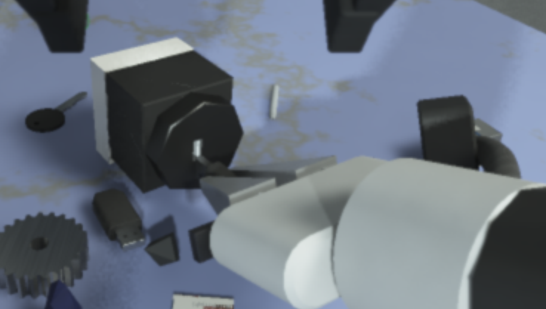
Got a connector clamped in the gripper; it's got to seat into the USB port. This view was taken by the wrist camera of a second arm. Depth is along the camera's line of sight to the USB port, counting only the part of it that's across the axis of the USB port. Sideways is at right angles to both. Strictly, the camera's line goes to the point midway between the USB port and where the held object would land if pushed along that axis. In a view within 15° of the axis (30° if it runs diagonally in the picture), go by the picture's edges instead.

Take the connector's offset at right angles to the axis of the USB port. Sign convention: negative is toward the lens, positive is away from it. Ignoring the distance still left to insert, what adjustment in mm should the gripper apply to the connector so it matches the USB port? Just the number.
-6.6
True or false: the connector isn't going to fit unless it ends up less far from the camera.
True
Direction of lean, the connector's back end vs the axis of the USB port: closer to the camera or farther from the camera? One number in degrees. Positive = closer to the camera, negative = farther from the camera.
-1
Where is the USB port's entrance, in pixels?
(197, 150)
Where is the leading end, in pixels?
(198, 165)
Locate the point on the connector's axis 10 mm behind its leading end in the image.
(209, 175)
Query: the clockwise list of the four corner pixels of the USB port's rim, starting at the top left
(193, 141), (201, 138), (201, 158), (193, 161)
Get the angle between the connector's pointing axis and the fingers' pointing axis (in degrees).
23°
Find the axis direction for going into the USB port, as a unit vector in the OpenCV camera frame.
[-0.56, -0.46, 0.69]
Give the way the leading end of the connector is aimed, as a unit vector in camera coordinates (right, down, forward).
[-0.60, -0.45, 0.67]
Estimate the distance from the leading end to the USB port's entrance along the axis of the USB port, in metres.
0.0021 m
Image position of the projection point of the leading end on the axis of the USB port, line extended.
(199, 152)
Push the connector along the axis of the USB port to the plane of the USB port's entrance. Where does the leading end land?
(196, 163)
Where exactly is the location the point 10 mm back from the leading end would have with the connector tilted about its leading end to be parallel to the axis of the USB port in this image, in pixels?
(209, 175)
